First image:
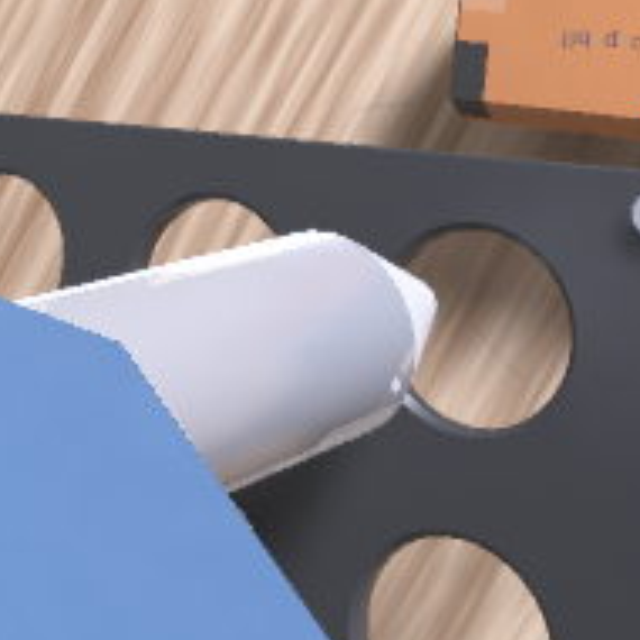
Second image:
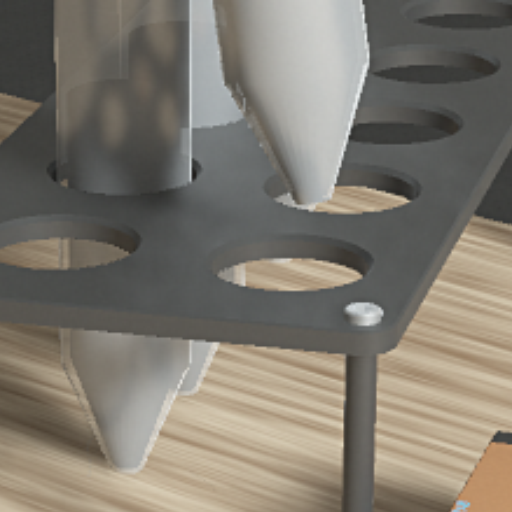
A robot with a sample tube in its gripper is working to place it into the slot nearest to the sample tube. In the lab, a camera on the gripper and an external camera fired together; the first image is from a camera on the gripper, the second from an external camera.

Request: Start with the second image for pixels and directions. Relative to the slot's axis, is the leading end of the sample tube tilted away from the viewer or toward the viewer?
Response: toward
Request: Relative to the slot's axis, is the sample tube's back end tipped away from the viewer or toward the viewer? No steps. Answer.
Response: away
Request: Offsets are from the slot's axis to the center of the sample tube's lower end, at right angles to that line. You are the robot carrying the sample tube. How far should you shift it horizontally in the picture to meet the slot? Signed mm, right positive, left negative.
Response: -3.5 mm
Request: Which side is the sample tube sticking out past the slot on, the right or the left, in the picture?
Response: right
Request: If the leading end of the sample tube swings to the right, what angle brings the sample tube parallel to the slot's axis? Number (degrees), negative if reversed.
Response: -8
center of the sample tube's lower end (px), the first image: [415, 303]
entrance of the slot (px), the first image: [470, 328]
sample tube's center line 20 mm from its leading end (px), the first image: [330, 331]
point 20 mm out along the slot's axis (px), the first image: [410, 331]
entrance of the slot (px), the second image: [289, 261]
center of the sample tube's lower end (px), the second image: [312, 200]
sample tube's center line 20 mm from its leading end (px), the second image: [297, 77]
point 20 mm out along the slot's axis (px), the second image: [291, 143]
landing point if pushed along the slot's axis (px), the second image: [311, 255]
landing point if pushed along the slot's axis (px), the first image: [442, 302]
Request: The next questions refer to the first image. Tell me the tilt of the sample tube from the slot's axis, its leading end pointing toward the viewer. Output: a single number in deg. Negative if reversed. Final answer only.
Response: 8
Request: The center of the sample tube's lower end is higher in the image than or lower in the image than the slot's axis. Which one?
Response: higher
